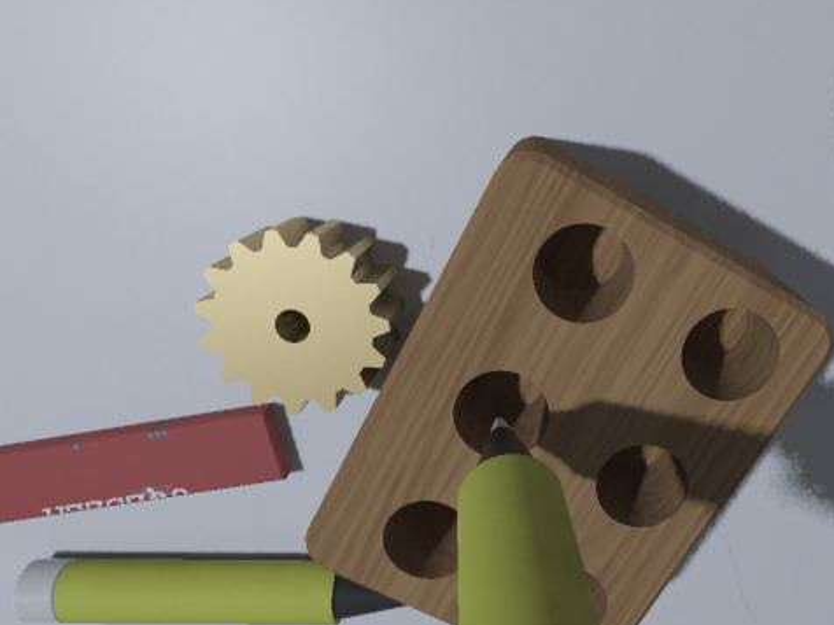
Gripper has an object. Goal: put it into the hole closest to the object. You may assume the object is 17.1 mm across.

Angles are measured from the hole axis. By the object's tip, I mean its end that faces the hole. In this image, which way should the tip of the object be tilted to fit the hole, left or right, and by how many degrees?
Right, 7 degrees
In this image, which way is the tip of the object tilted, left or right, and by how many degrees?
Left, 7 degrees
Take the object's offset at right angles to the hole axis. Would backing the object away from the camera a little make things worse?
Yes
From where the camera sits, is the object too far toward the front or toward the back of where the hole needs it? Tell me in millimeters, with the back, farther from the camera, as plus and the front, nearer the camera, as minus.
+1.1 mm
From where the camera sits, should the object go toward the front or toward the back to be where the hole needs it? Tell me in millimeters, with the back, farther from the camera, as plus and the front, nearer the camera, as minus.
-1.1 mm
